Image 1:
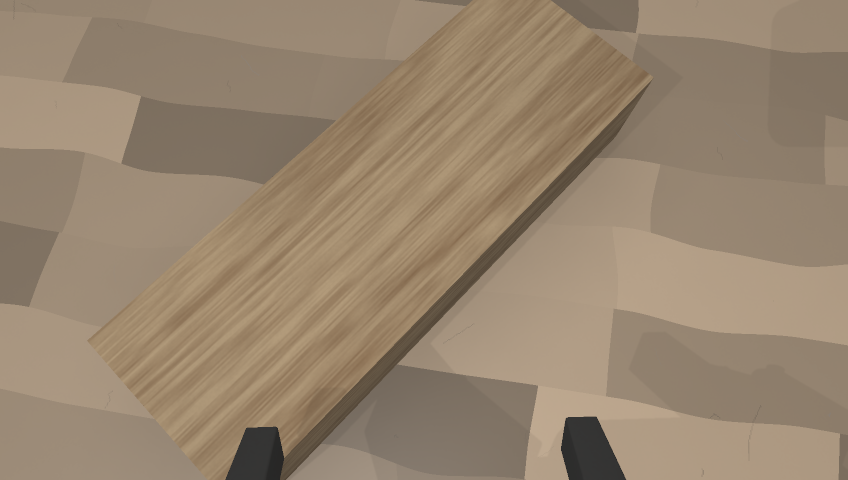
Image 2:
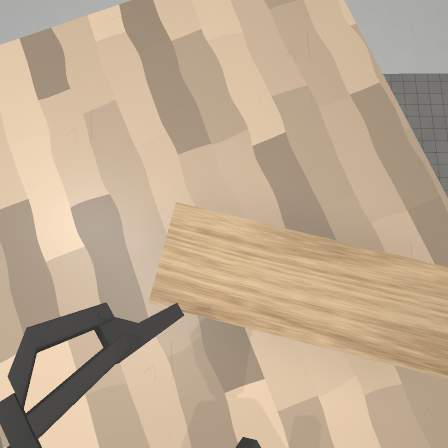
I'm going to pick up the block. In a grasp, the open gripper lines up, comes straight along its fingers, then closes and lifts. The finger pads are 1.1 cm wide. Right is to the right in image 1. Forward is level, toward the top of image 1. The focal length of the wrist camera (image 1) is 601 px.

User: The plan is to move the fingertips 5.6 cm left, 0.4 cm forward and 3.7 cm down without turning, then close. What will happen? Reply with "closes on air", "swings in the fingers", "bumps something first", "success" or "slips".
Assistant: bumps something first
